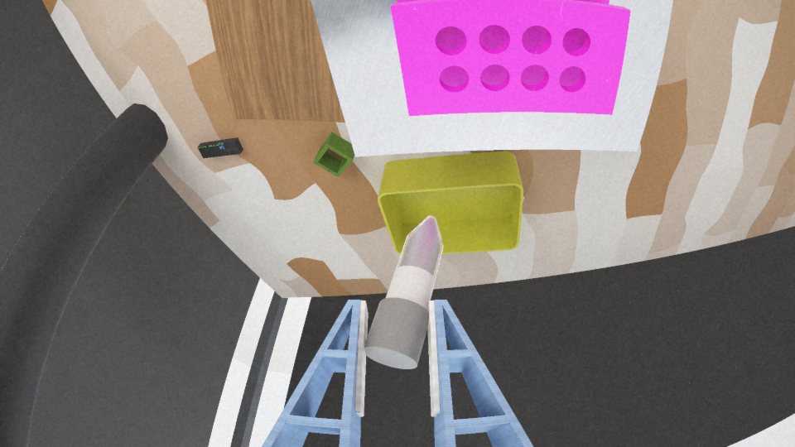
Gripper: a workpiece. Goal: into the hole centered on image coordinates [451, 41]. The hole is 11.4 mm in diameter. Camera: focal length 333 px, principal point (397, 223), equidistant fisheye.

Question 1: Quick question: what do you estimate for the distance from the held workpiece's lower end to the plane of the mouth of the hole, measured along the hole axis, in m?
0.0547 m
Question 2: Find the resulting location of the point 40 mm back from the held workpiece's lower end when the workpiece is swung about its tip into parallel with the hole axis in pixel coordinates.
(423, 352)
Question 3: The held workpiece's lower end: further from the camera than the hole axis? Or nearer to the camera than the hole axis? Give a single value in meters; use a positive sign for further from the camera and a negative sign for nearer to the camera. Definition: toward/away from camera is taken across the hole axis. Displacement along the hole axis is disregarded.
0.0343
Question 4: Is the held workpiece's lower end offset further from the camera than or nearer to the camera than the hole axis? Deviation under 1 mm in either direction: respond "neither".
further
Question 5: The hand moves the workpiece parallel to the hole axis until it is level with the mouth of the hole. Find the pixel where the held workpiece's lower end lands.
(435, 120)
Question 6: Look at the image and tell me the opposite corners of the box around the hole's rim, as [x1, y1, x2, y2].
[435, 26, 466, 55]
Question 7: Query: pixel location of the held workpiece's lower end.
(431, 218)
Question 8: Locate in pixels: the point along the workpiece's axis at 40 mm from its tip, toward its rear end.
(393, 346)
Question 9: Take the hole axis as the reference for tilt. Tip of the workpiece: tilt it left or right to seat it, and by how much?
Left by 10°
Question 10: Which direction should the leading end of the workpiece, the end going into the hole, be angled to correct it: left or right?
left
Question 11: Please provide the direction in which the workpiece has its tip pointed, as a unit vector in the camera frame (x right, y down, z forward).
[0.27, -0.72, 0.64]
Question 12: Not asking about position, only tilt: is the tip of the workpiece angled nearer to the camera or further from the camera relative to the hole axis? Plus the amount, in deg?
further, 1°
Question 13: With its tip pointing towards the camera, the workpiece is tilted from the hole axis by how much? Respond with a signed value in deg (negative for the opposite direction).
-1
